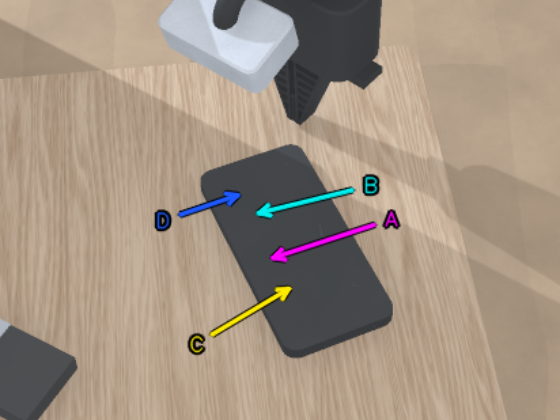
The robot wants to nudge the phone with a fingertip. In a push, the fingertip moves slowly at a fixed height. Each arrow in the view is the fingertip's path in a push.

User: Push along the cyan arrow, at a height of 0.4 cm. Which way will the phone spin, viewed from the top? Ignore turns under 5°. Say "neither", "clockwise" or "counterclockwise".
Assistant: counterclockwise
